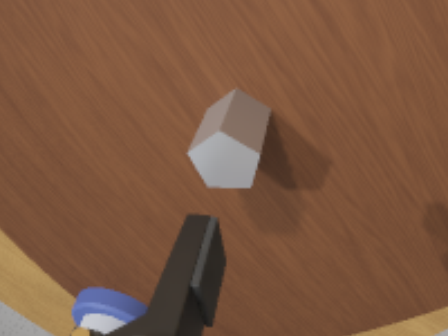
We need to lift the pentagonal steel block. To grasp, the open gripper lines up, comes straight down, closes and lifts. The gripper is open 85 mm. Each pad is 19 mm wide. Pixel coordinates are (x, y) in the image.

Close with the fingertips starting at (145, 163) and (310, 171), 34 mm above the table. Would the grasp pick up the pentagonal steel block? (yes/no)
yes
